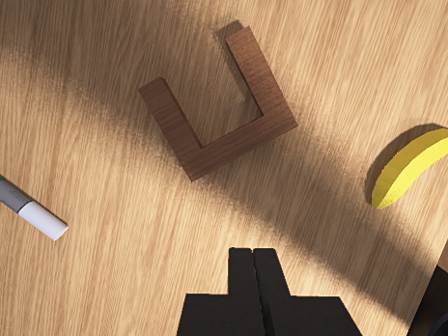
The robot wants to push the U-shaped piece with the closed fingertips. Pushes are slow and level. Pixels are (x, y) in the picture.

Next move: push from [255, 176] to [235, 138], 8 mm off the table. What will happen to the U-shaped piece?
It slides along with almost no turn.
